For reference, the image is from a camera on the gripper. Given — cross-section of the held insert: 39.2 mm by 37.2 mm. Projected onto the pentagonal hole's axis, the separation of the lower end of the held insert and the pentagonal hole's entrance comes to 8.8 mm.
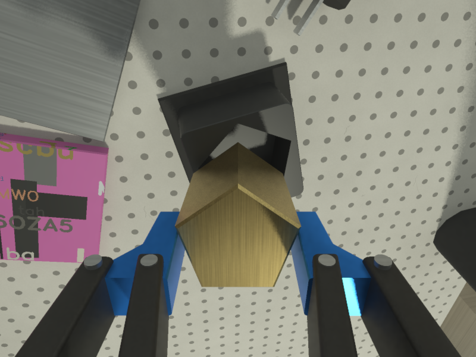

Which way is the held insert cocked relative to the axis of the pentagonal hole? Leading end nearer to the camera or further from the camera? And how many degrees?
further, 16.1°

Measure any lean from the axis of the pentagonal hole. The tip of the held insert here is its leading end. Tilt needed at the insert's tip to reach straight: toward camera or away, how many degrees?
Toward, 16.1°

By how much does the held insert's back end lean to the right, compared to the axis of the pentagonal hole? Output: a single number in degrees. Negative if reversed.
-6.5

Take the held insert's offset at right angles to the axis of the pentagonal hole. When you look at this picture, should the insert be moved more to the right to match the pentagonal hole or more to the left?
right

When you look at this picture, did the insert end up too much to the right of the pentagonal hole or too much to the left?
left

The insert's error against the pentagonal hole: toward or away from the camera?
Away

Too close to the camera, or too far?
Too far.

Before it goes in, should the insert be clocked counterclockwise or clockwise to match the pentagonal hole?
counterclockwise

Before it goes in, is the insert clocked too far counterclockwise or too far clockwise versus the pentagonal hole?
clockwise

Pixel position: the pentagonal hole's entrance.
x=248, y=167

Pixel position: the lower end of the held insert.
x=238, y=186

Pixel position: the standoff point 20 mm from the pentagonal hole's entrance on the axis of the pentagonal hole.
x=258, y=192

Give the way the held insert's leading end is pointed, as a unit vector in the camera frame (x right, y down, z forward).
[0.00, -0.36, 0.93]

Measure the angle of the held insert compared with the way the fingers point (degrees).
8.1°

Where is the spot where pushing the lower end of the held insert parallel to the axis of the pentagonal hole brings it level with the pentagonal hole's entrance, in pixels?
x=234, y=175

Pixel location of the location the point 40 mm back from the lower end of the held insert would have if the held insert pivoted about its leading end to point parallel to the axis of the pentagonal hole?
x=260, y=250

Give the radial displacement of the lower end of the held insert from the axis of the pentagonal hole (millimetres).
7.5 mm
